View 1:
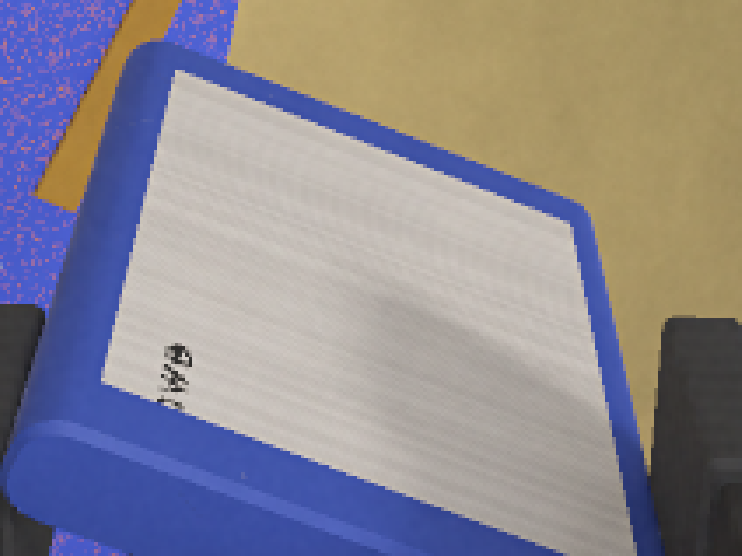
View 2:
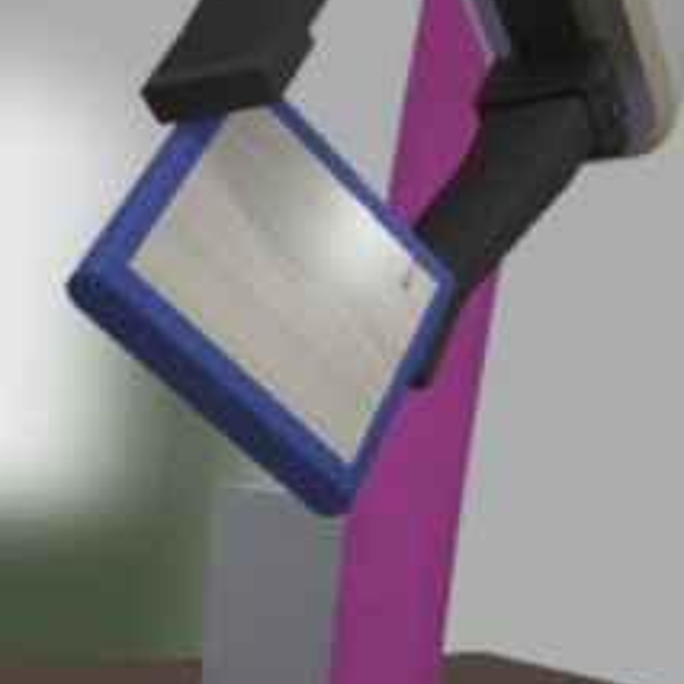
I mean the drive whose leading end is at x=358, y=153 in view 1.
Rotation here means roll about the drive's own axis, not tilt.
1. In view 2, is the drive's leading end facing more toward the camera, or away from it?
Toward
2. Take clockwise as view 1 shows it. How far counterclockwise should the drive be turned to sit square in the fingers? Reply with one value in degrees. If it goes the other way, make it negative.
+22
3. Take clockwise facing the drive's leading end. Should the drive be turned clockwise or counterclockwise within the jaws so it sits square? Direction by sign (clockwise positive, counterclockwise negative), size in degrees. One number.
+22
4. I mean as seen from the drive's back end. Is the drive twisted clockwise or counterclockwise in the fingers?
Clockwise
